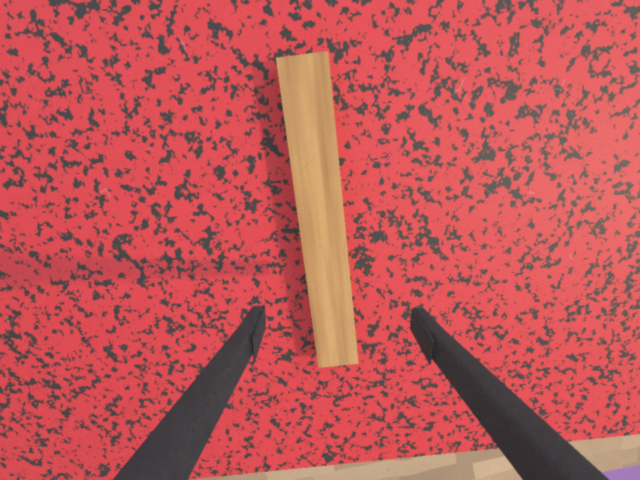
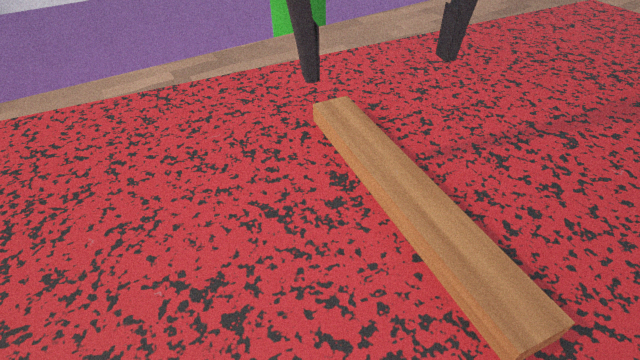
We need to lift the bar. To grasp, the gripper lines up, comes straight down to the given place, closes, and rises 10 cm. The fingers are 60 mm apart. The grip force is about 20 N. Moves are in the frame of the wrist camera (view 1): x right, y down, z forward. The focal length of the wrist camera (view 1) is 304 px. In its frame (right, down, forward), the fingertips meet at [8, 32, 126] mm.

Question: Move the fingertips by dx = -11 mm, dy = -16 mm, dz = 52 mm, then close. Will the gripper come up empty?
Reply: No
